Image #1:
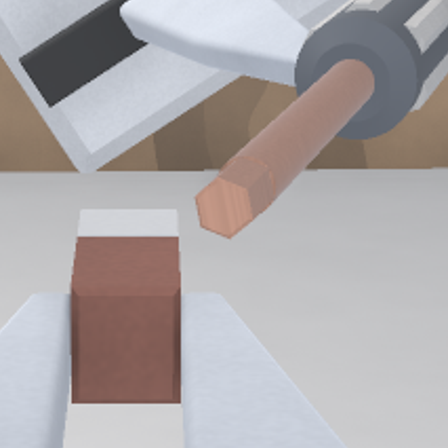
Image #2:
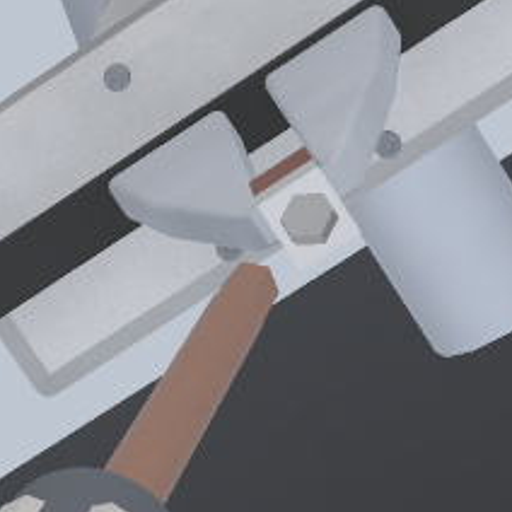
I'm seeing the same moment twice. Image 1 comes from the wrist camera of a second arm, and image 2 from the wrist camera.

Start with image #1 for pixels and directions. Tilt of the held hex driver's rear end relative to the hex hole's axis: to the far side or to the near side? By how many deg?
1 degree to the far side

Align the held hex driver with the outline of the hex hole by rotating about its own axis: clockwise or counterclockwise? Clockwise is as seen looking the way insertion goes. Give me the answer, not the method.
counterclockwise

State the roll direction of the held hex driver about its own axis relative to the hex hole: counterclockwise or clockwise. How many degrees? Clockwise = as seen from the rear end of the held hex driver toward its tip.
12 degrees clockwise

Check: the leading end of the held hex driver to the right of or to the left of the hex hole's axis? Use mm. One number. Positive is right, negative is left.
9.0

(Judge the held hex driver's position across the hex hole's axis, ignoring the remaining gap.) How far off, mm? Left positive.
-9.0 mm

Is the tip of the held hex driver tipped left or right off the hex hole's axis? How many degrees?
16 degrees left

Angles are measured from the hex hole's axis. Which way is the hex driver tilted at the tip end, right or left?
Left

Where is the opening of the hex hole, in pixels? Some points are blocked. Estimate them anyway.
(128, 261)

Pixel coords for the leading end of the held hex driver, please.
(222, 209)

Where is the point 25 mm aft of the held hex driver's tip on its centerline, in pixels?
(277, 155)

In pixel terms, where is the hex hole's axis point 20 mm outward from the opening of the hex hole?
(130, 205)

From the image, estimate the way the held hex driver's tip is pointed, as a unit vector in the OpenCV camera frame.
[-0.27, 0.15, -0.95]

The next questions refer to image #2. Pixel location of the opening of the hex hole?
(309, 219)

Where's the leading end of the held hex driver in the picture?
(252, 285)

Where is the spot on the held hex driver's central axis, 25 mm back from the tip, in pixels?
(207, 362)

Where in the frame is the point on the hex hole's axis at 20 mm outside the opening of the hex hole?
(322, 243)

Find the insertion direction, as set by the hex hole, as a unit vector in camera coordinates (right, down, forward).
[0.04, -0.21, 0.98]

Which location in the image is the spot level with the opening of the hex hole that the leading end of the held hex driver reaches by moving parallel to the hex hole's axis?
(245, 260)

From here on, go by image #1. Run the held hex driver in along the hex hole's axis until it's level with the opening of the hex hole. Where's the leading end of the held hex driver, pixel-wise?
(230, 261)

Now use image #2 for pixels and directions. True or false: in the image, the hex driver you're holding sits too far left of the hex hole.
True

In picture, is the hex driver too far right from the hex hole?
No
